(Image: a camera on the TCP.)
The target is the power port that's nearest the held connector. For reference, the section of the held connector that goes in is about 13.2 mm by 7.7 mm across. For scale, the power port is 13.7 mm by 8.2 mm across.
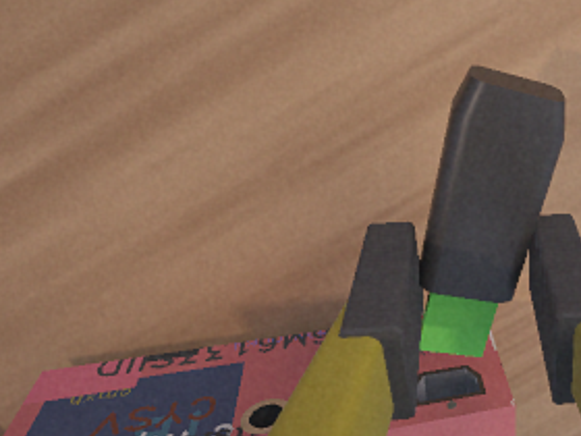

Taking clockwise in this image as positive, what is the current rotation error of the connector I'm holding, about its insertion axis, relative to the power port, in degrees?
+7.9°

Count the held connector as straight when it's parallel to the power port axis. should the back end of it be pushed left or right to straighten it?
left

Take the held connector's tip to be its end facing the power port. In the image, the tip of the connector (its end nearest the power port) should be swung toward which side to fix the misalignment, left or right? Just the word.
right

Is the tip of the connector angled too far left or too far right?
Too far left

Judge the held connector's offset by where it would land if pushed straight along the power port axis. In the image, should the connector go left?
Yes
